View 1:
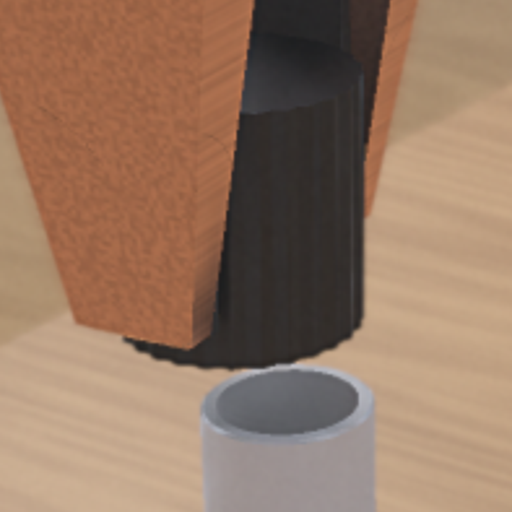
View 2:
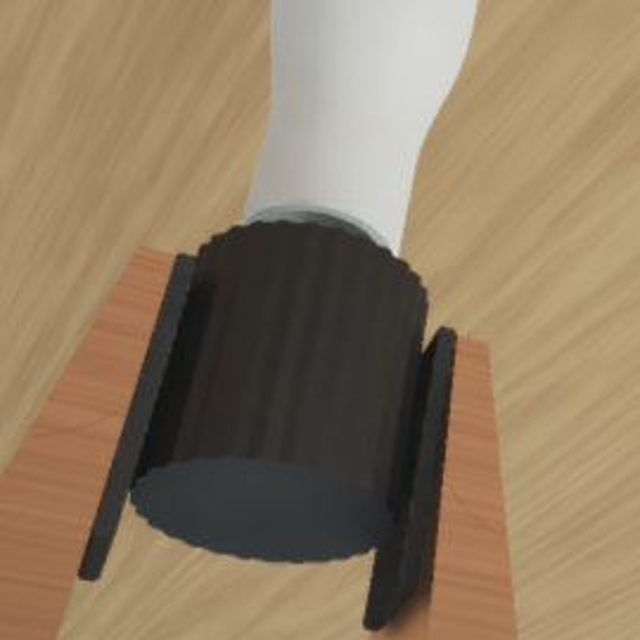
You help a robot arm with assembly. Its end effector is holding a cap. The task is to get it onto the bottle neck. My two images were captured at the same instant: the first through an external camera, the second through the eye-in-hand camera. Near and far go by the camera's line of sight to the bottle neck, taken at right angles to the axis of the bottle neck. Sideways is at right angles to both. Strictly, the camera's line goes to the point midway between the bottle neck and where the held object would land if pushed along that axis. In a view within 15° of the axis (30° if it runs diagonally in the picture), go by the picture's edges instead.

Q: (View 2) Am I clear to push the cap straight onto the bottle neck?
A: No. Shift the cap 4.2 mm away from the camera. Then push it straight on.
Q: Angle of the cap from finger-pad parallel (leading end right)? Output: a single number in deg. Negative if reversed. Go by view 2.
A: -1.1
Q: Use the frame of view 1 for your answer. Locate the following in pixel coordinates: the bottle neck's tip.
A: (287, 401)
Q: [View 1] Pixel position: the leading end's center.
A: (242, 317)
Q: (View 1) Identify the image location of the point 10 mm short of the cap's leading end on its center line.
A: (239, 212)
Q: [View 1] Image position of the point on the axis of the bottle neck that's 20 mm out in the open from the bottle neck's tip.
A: (282, 194)
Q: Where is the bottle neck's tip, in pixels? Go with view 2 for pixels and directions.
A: (318, 249)
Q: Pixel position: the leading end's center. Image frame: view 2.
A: (313, 289)
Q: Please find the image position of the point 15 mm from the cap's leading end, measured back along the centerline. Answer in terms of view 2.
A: (283, 430)
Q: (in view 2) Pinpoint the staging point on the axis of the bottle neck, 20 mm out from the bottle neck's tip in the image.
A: (276, 426)
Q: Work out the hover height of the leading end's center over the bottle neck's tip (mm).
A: 7.4
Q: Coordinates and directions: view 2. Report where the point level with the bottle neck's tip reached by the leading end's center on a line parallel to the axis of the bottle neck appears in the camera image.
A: (327, 226)
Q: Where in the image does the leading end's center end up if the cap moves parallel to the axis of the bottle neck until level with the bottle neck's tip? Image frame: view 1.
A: (244, 393)
